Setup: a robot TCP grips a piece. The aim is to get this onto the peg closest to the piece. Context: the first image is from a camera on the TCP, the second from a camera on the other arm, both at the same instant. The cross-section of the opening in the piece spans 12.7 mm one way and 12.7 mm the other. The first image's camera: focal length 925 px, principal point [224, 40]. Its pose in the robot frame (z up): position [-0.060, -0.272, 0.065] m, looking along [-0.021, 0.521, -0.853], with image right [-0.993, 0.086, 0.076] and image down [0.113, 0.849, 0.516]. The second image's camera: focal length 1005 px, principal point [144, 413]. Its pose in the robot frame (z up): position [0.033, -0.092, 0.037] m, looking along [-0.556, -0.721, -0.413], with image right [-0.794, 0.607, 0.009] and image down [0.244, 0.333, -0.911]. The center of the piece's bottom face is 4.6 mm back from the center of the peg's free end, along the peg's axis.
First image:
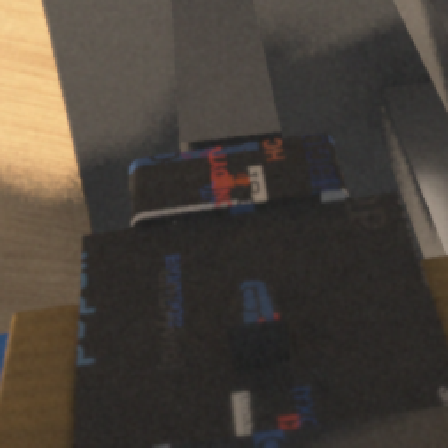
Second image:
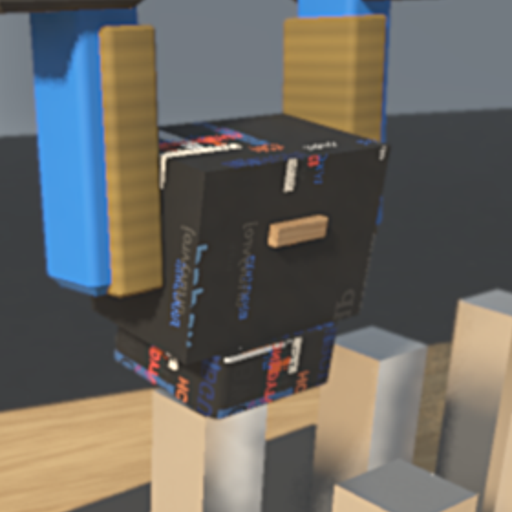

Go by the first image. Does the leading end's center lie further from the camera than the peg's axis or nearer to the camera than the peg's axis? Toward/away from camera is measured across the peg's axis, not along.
further

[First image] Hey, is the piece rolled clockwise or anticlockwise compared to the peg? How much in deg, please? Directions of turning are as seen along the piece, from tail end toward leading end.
anticlockwise, 1 deg

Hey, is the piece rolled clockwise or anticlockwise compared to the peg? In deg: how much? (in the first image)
anticlockwise, 1 deg

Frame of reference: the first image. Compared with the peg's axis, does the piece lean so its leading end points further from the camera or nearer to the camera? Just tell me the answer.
nearer

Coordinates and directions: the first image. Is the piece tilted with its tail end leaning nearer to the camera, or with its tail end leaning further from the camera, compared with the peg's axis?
further

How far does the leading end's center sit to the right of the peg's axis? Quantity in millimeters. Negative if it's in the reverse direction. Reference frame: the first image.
0.0
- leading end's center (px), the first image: [239, 214]
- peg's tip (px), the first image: [234, 176]
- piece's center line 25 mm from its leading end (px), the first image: [266, 400]
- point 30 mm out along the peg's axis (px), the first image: [260, 375]
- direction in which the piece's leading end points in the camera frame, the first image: [-0.09, -0.59, 0.80]
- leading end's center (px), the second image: [220, 370]
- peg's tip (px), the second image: [210, 394]
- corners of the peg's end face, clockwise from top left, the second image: [153, 390], [214, 372], [267, 397], [205, 417]
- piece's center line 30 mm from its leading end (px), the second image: [245, 170]
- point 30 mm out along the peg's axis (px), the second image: [217, 197]
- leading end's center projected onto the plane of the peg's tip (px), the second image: [219, 398]
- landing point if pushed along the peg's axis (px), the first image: [236, 189]
